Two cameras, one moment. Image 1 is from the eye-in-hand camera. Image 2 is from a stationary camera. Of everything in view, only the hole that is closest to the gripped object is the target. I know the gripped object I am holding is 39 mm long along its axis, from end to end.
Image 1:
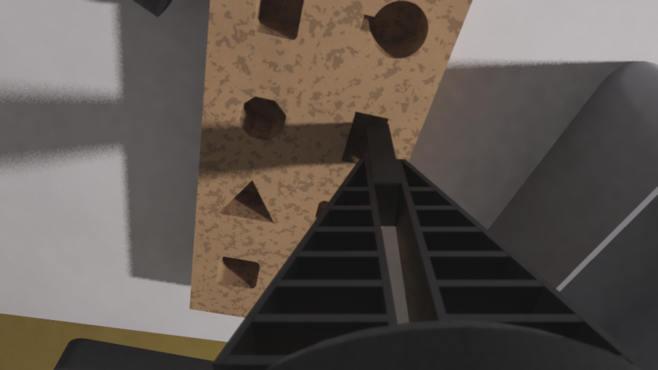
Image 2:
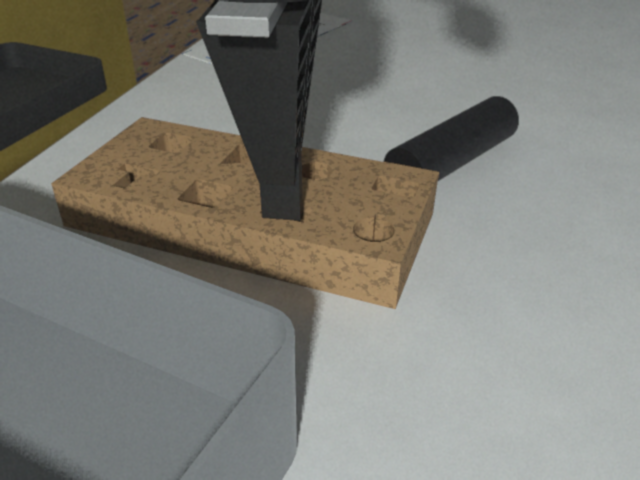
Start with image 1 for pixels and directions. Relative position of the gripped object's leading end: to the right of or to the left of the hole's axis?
Right
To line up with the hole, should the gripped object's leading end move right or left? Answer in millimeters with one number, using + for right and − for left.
-4
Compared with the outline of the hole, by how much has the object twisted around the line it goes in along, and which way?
Anticlockwise, 13°.
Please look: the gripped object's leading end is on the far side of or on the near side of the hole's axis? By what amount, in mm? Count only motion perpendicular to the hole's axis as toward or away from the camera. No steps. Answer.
Far side, 2 mm
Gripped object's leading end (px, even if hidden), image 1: (375, 143)
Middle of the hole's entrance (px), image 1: (364, 140)
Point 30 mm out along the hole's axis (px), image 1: (368, 186)
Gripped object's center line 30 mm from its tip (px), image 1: (382, 189)
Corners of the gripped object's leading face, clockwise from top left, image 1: (367, 124), (386, 124), (383, 161), (365, 161)
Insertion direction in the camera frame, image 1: [0.02, -0.59, 0.81]
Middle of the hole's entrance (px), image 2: (286, 210)
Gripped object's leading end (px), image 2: (282, 215)
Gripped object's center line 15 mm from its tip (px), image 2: (281, 188)
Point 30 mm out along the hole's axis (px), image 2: (284, 155)
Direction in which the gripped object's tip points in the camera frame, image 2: [0.00, 0.79, 0.61]
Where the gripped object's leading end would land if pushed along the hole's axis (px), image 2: (282, 215)
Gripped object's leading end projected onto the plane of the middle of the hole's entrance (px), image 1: (375, 142)
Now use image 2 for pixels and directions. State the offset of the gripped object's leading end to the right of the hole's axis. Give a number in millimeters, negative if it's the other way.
-2
